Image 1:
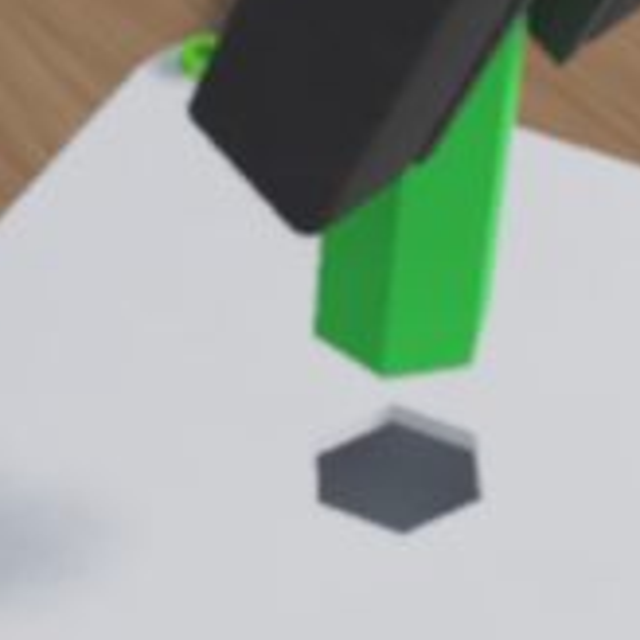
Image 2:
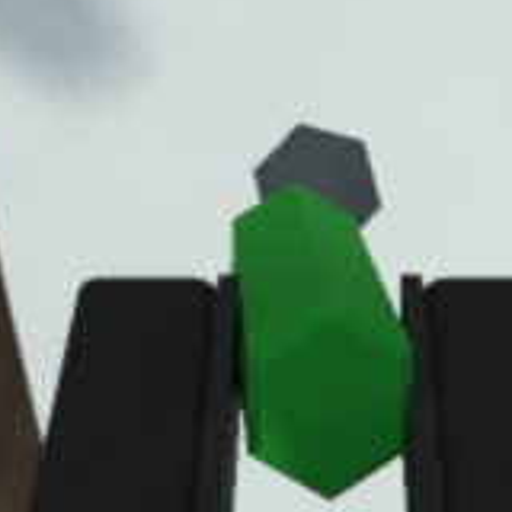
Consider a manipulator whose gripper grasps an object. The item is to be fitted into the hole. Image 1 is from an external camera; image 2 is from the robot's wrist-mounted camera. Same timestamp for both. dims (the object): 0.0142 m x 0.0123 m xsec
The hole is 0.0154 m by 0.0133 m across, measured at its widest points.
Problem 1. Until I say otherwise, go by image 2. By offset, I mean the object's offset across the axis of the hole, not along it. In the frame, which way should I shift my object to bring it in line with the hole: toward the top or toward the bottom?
top
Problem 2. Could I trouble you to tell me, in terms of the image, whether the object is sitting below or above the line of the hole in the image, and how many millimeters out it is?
Below, 1.9 mm
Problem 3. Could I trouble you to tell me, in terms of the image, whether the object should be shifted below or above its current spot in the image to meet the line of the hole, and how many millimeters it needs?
Above, 1.9 mm
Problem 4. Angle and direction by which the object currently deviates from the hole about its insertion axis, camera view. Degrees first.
15° clockwise
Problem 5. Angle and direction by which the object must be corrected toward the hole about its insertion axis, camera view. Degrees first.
15° counterclockwise
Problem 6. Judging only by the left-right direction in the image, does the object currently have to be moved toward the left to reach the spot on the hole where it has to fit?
No
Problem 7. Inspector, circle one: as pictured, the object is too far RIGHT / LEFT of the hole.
Left
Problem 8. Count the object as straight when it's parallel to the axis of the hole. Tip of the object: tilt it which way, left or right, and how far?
5° to the right
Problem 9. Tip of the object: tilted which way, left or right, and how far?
5° to the left
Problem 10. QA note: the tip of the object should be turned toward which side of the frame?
Right
